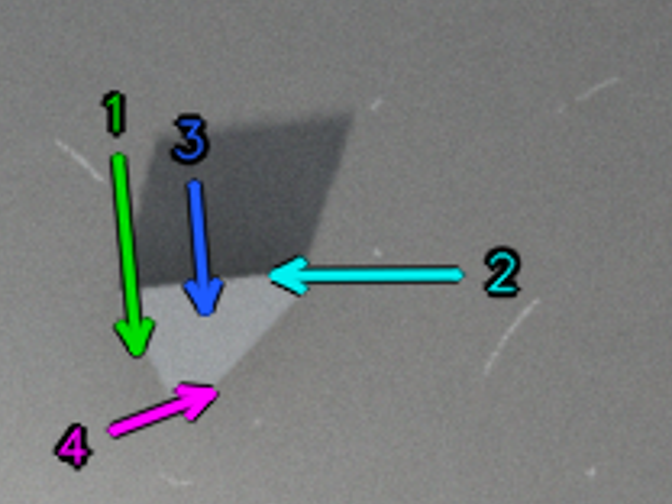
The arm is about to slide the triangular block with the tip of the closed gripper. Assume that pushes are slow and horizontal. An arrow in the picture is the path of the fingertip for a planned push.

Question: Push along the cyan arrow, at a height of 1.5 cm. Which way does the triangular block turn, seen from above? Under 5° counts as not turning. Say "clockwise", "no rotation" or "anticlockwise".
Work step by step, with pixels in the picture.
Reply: The push goes from (457, 274) to (275, 275).
In the picture, it goes mostly left.
The center of mass is at (204, 325).
The push's line passes above the center of mass.
Pushing left, above the center of mass, turns it counterclockwise.
Answer: anticlockwise
